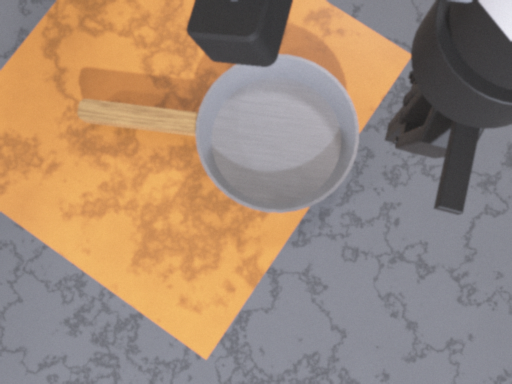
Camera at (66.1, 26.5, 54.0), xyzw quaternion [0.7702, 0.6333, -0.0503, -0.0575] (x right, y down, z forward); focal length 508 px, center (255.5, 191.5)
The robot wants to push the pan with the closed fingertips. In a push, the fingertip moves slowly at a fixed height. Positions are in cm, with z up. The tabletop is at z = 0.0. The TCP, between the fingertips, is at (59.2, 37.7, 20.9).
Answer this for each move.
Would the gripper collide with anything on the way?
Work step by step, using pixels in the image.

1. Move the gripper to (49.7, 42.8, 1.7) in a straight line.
Path of the gripper's tip: (401, 135) to (377, 89)
Height above the table: 20.9 cm to 1.7 cm
Nothing is in the way.
Answer: No.
